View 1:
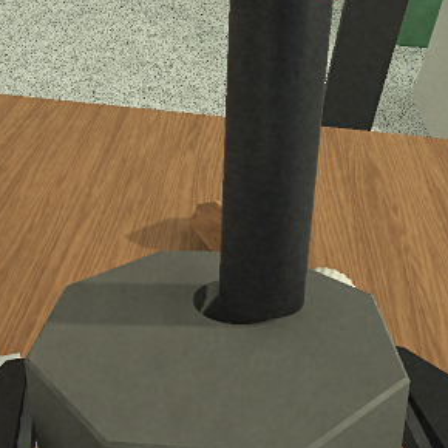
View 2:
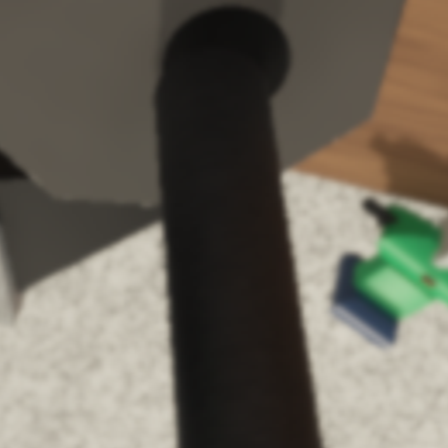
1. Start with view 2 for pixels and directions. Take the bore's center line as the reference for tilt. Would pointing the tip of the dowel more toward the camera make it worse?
Yes
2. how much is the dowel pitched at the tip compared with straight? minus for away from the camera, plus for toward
+2°
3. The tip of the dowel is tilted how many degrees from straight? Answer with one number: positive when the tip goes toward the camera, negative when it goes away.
+2°
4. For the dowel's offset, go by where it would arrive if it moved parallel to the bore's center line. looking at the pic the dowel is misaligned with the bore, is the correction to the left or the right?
to the right
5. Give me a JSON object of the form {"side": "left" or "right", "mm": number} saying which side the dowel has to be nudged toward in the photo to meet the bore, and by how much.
{"side": "right", "mm": 2.0}
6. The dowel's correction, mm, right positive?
2.0 mm
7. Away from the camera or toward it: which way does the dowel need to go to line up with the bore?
toward
